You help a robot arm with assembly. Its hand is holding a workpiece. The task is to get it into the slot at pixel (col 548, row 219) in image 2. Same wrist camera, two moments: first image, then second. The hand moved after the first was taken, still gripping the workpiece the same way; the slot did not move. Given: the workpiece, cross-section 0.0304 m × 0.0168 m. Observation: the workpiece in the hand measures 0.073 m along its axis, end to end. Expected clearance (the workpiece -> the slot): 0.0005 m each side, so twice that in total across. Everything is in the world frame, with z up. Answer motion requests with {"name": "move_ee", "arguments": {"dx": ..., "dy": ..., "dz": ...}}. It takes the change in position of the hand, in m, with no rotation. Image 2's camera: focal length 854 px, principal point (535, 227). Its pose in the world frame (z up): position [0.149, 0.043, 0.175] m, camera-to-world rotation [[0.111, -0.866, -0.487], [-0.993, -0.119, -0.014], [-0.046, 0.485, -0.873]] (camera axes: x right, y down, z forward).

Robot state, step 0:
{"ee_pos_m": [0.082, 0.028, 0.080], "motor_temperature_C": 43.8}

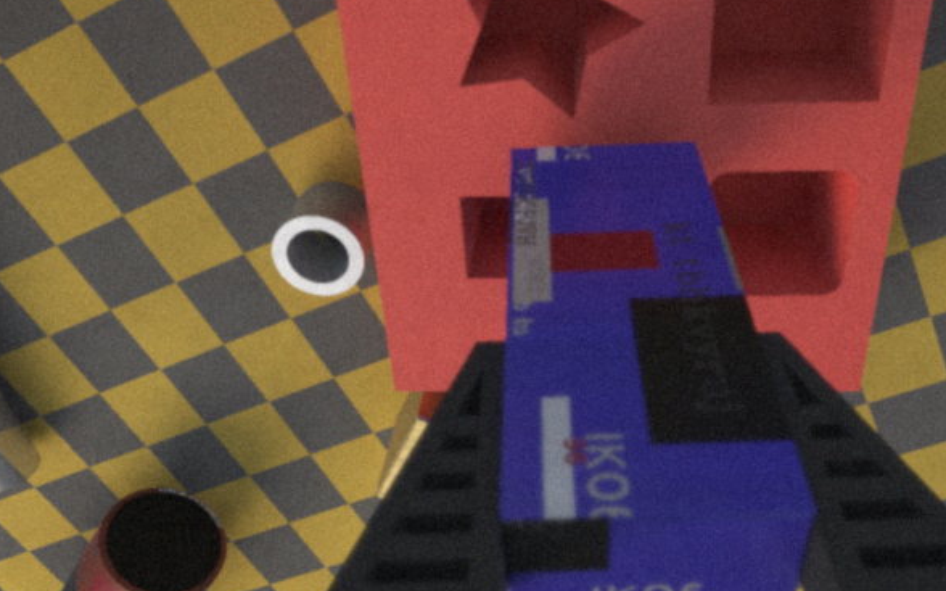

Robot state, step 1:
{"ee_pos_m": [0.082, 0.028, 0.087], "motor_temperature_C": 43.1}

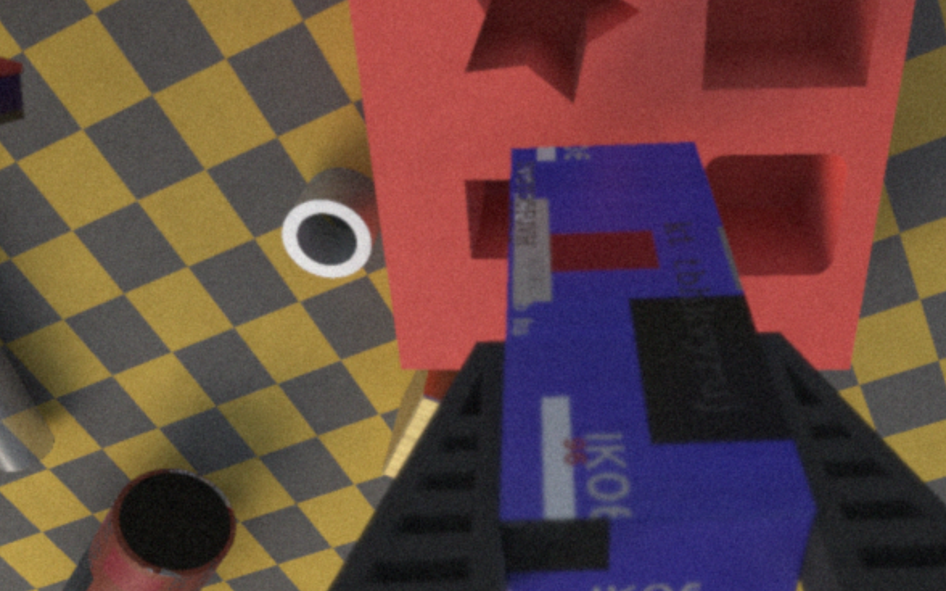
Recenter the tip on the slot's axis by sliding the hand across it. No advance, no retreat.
{"name": "move_ee", "arguments": {"dx": -0.015, "dy": 0.008, "dz": 0.000}}
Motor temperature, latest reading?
43.1 C
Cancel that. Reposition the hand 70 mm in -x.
{"name": "move_ee", "arguments": {"dx": -0.070, "dy": 0.000, "dz": 0.000}}
